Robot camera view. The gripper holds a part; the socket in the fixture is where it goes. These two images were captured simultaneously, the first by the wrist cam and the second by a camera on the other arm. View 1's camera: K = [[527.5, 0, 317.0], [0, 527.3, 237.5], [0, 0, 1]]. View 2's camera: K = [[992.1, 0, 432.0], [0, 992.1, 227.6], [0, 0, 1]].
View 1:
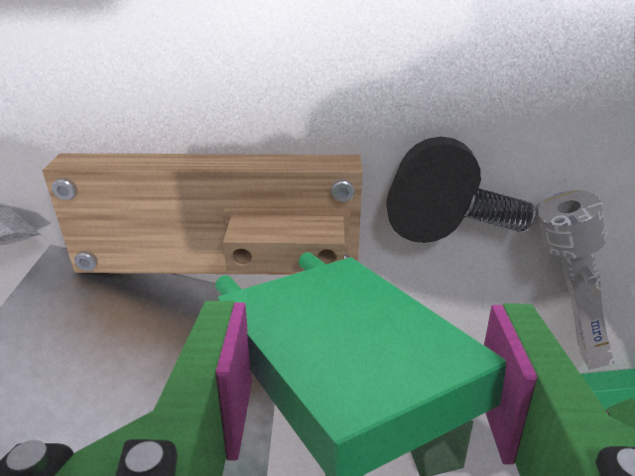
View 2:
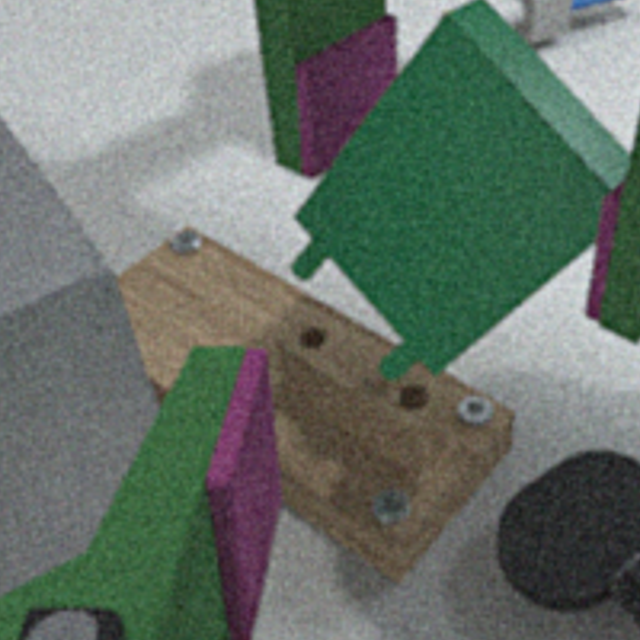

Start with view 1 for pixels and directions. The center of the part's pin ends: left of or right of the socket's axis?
left
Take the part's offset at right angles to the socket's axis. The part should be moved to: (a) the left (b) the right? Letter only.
b
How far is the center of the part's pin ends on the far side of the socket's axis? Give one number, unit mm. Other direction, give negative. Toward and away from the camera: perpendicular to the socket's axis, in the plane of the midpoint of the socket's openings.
-0.7
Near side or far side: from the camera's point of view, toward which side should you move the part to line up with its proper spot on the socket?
Far side
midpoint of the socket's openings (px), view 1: (284, 257)
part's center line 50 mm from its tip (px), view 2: (494, 163)
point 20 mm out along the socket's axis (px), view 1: (278, 304)
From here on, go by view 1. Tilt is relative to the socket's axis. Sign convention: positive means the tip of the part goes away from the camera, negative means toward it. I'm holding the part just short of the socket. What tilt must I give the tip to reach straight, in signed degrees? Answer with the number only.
-16
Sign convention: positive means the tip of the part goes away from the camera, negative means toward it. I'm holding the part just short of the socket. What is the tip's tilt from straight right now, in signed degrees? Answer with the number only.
16
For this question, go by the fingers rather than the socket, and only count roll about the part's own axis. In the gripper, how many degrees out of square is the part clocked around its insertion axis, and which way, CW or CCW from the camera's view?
3° CCW
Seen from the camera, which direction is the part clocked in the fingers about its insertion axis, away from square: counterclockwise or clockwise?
counterclockwise
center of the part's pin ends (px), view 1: (265, 270)
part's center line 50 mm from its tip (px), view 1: (376, 373)
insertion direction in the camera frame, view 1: [0.02, -0.54, 0.84]
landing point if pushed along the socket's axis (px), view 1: (268, 253)
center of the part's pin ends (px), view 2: (344, 320)
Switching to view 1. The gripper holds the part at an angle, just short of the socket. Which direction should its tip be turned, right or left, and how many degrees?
Right, 28 degrees
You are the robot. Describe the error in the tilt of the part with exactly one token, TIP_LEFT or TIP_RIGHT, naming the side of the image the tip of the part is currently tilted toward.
TIP_LEFT
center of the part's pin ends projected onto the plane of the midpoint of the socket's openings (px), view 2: (348, 351)
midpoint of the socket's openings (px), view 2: (360, 366)
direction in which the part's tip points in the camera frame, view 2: [-0.49, 0.51, 0.71]
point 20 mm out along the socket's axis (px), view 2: (352, 288)
